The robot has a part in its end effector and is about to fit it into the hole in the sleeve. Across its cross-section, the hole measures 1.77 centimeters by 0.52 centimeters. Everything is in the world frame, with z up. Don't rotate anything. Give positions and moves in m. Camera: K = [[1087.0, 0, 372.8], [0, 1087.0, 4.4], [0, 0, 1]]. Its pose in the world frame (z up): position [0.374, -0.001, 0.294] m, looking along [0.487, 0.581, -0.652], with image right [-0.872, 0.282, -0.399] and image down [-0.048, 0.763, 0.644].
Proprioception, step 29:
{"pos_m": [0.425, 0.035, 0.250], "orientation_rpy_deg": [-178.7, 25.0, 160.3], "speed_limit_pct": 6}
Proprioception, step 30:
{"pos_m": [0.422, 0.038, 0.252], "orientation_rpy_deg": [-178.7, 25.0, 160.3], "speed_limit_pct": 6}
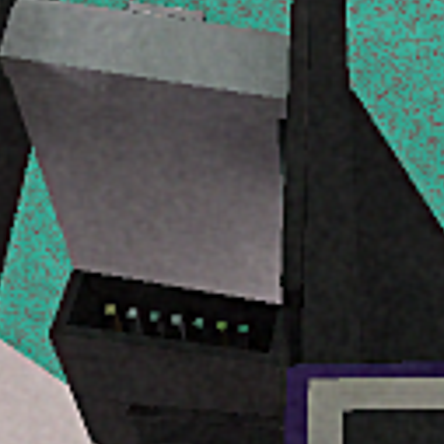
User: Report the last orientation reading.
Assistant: [-178.7, 25.0, 160.3]
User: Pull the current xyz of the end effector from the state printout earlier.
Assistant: [0.422, 0.038, 0.252]
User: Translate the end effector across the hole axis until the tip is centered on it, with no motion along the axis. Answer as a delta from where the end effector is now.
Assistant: [0.003, -0.001, -0.001]
